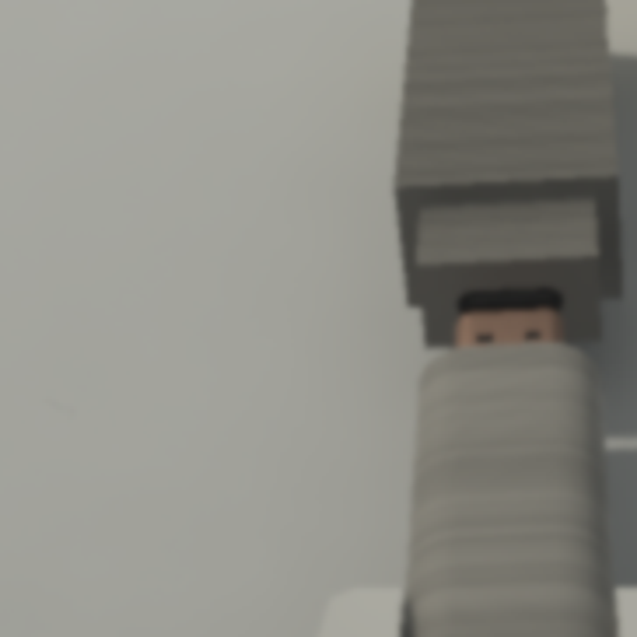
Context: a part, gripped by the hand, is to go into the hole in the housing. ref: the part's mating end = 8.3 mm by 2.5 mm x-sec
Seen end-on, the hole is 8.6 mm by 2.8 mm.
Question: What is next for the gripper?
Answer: It's lined up and straight, so push it straight in.
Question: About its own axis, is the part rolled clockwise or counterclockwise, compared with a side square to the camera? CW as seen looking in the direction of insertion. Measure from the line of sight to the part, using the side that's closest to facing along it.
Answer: Counterclockwise
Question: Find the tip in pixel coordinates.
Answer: (510, 322)
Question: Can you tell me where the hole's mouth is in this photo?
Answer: (510, 303)
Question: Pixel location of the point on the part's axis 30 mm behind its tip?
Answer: (509, 609)
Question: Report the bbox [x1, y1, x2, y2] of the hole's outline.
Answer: [456, 287, 563, 318]
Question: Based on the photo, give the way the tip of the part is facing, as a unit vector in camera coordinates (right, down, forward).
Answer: [0.00, -0.52, 0.86]
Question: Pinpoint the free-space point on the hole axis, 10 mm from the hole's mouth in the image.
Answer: (509, 385)
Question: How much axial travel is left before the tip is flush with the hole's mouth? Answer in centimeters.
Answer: 0.25 cm
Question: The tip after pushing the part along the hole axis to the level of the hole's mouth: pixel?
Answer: (510, 303)
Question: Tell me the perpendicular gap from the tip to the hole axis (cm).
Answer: 0.00 cm
